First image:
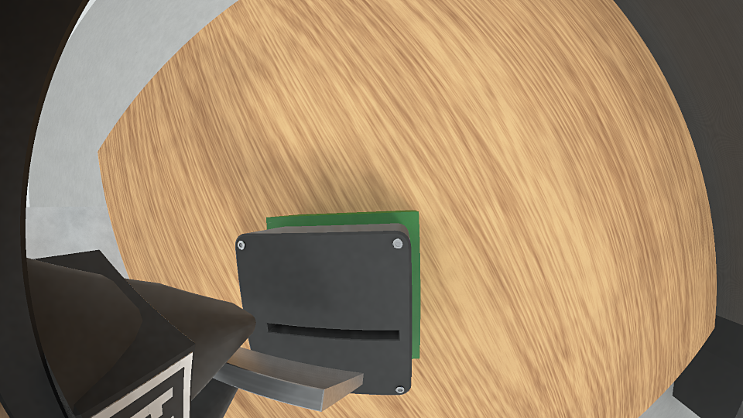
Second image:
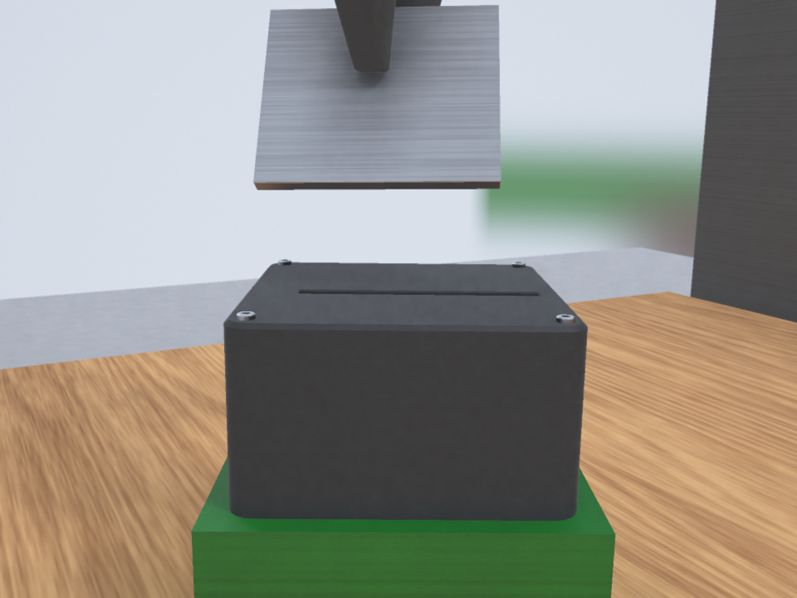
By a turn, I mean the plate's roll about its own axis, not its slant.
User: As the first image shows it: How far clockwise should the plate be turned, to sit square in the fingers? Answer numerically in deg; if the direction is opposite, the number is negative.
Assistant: 23.2
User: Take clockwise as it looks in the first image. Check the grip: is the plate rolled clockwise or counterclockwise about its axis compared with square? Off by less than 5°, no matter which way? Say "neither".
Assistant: counterclockwise
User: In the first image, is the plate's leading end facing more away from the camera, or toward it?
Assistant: away
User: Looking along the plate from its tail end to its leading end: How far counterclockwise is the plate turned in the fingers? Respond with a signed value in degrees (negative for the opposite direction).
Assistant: 23.2
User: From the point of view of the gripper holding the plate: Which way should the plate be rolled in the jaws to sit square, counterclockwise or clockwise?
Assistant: clockwise
